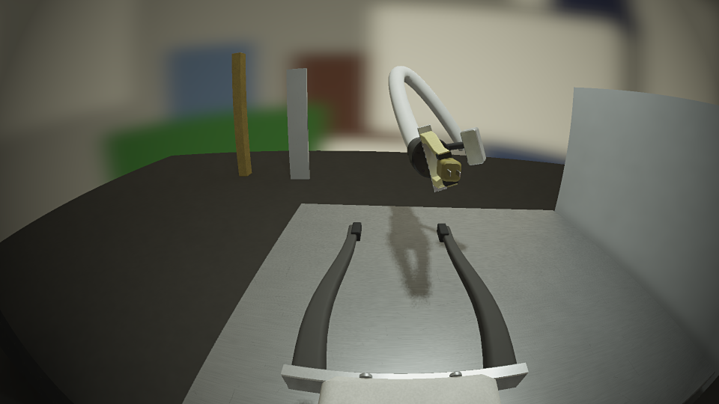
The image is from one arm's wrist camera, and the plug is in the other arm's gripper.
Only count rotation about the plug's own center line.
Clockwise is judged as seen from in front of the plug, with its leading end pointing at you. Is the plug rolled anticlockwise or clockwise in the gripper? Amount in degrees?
19° clockwise
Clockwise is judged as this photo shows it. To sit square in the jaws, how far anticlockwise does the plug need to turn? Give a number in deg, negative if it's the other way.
19
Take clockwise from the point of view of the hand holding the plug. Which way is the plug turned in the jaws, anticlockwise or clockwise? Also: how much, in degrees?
19° anticlockwise
